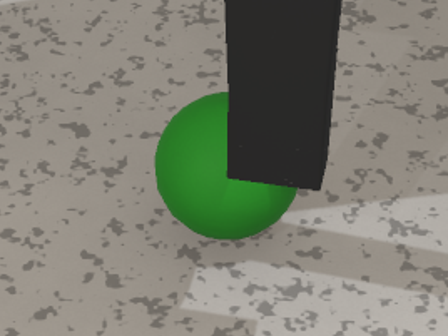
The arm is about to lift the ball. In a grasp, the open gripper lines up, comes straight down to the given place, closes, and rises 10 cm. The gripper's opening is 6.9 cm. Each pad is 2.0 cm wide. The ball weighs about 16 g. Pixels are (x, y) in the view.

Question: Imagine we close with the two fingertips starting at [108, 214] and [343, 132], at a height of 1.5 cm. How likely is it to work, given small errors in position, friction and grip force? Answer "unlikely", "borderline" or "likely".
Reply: likely
